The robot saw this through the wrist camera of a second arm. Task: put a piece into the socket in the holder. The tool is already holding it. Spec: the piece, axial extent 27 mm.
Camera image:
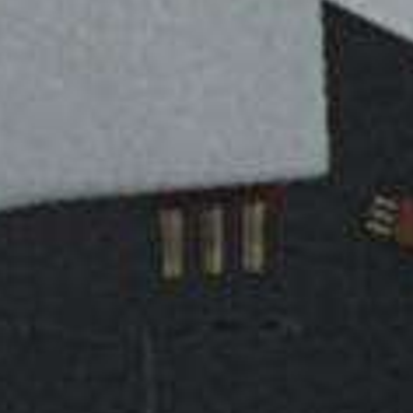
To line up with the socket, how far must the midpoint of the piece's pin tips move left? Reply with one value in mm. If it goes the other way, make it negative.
-0.7
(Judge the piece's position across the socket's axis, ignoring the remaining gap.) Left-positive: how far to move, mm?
-0.7 mm
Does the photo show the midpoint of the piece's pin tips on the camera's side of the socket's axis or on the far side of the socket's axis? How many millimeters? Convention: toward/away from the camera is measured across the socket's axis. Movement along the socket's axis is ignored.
6.9 mm to the far side
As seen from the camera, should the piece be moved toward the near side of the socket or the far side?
near
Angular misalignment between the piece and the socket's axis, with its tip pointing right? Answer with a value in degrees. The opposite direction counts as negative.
-1.6
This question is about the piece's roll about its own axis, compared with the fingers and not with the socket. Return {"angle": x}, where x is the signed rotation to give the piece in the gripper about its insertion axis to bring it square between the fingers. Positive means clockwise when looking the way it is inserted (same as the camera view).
{"angle": -22.3}
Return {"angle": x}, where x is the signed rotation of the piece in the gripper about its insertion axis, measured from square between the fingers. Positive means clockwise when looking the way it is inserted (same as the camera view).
{"angle": 22.3}
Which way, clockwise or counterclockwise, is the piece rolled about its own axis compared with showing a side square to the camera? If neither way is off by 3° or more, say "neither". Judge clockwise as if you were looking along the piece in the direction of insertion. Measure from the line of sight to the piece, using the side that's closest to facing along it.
Counterclockwise
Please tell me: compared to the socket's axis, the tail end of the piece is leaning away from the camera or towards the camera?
Towards
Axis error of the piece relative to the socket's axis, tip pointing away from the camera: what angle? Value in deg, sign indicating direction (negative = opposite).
12.3
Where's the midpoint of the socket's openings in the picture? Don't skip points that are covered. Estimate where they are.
[223, 327]
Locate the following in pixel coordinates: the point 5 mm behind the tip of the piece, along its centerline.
[212, 215]
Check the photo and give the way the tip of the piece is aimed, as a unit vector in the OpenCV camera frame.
[0.01, 0.95, 0.30]
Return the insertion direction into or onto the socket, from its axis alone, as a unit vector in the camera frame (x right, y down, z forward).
[0.04, 1.00, 0.09]
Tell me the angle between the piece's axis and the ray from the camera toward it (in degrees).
66.0
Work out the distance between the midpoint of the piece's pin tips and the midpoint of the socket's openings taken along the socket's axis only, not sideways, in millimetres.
3.3
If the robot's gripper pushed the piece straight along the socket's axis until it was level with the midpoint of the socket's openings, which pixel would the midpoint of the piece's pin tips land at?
[214, 307]
